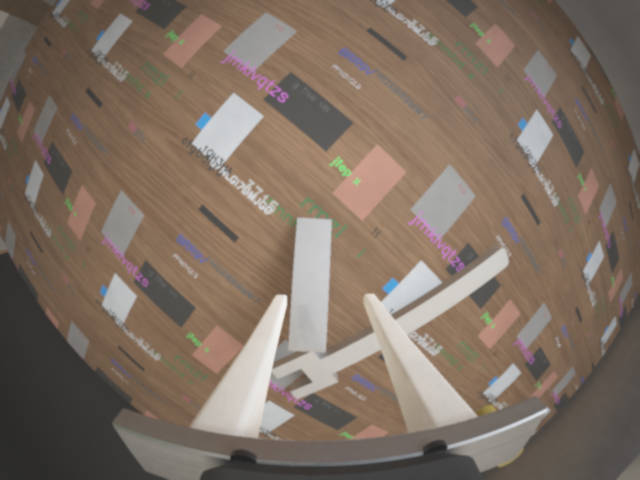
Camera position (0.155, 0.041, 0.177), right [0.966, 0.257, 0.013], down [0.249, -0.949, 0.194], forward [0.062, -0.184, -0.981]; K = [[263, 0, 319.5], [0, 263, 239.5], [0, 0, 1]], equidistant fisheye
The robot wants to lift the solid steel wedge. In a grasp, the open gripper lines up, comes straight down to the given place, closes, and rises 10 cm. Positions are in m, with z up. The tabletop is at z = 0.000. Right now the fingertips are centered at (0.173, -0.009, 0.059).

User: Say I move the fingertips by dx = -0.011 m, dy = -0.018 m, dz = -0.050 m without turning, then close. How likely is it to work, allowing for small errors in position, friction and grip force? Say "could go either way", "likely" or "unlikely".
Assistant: could go either way

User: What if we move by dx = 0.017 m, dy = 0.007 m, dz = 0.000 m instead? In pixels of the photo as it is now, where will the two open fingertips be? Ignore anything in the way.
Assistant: (322, 295) and (398, 293)

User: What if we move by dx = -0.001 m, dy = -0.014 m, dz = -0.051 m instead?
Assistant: (289, 287) and (343, 287)

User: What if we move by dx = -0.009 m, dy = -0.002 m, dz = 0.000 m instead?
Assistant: (268, 298) and (345, 298)

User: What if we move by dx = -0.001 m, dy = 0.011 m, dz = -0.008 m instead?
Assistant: (290, 272) and (365, 272)
